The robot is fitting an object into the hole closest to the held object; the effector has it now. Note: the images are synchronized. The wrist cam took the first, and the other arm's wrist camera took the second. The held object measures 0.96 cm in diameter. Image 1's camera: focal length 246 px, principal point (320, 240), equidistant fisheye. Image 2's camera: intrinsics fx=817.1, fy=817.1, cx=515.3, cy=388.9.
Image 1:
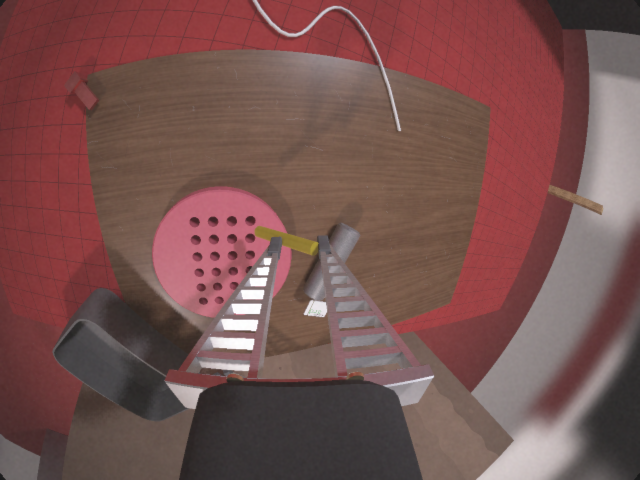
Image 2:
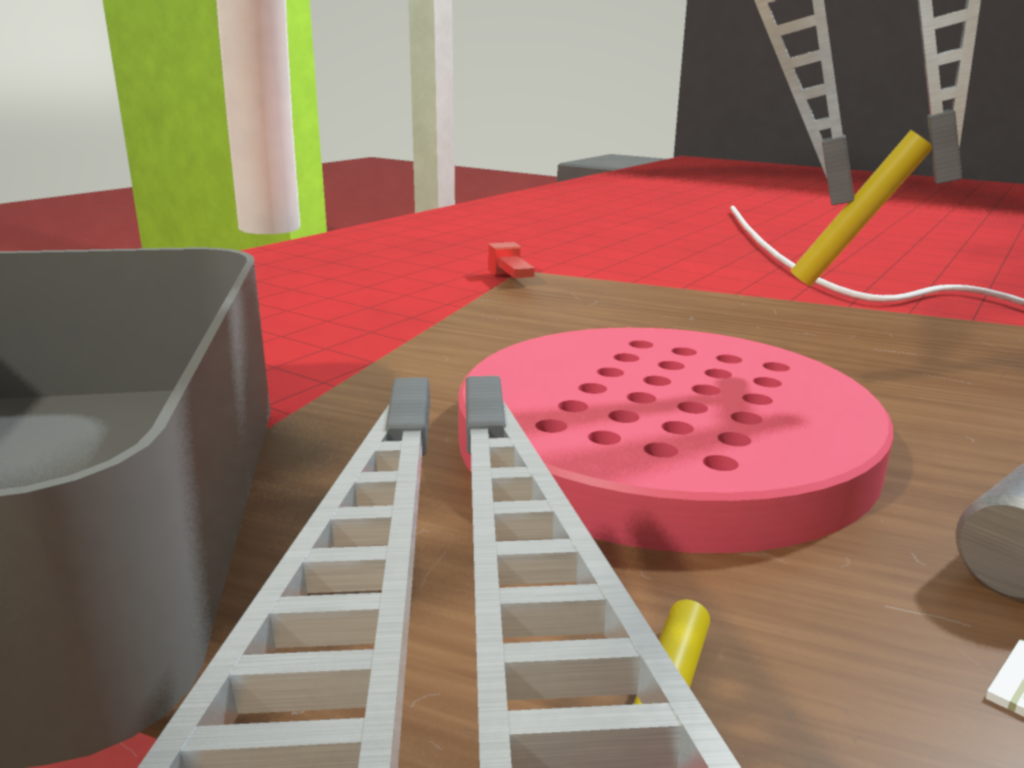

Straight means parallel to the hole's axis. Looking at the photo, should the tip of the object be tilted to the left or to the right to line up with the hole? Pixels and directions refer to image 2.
To the right.
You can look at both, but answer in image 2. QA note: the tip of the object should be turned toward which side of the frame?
Right
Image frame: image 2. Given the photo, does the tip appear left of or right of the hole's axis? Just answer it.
right
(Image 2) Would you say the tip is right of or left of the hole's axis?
right
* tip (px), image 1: (258, 231)
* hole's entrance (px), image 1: (250, 220)
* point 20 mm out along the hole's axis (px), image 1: (252, 228)
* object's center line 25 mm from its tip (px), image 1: (279, 237)
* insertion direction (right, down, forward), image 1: [-0.34, -0.39, 0.86]
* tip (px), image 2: (801, 277)
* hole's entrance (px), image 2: (776, 366)
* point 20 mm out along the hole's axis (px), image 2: (783, 316)
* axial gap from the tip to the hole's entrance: 35 mm
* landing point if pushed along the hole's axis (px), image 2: (787, 366)
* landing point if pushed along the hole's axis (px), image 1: (254, 218)
